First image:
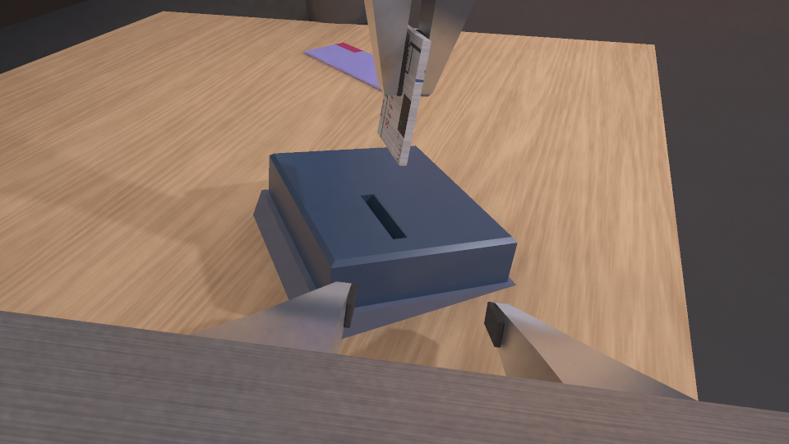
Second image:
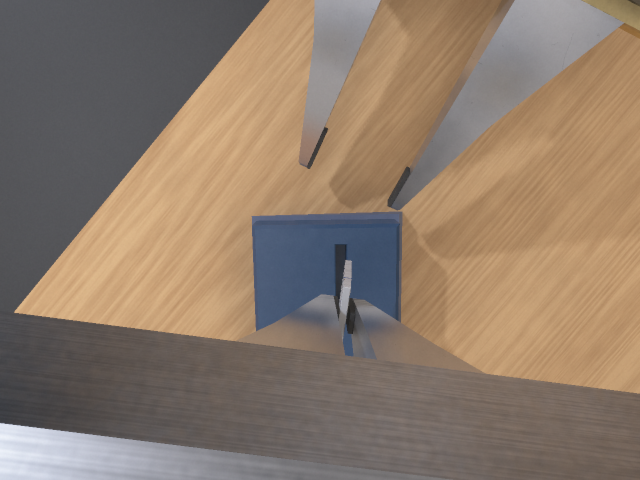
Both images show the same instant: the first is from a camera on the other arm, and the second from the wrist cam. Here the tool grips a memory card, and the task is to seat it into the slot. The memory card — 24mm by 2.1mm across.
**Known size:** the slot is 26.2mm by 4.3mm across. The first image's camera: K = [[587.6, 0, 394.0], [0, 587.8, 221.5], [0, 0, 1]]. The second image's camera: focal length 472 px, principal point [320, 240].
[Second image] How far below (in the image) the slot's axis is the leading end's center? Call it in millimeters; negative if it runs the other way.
0.2

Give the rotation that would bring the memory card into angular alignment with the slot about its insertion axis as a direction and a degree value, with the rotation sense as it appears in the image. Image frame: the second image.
anticlockwise 8.5 deg

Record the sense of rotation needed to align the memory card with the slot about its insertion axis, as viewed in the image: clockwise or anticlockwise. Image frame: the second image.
anticlockwise

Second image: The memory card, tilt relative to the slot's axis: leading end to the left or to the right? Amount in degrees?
4.0 degrees right

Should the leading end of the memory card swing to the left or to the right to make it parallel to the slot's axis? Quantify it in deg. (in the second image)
4.0 degrees left
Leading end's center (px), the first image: [390, 148]
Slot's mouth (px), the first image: [382, 214]
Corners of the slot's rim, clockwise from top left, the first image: [360, 194], [373, 193], [407, 236], [393, 238]
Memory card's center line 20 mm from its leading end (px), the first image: [404, 77]
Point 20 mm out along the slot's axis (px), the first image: [390, 151]
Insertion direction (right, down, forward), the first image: [-0.12, 0.86, 0.49]
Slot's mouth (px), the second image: [341, 278]
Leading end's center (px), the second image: [343, 294]
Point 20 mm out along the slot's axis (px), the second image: [343, 292]
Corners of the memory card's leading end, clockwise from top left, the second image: [345, 259], [351, 260], [341, 327], [335, 326]
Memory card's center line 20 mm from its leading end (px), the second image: [342, 314]
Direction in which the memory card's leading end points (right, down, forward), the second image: [0.07, -0.19, 0.98]
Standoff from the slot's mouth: 20.6 mm
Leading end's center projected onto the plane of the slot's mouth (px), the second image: [341, 279]
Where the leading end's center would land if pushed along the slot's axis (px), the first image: [382, 213]
